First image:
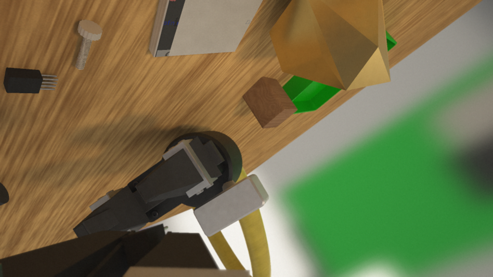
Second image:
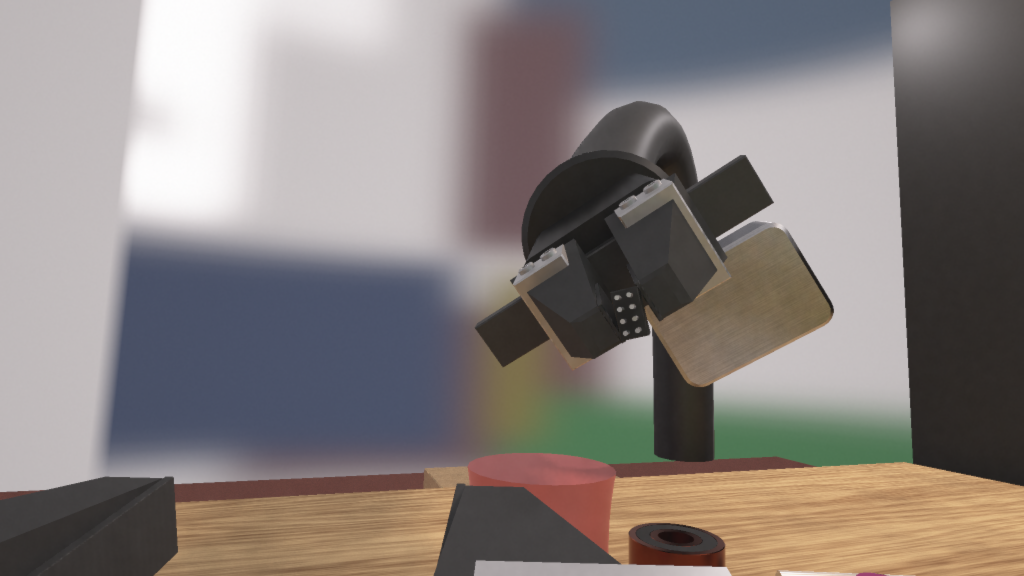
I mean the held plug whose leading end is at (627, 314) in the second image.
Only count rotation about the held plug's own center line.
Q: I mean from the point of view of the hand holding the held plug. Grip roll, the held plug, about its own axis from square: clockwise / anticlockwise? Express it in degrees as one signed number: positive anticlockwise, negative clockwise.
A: 18
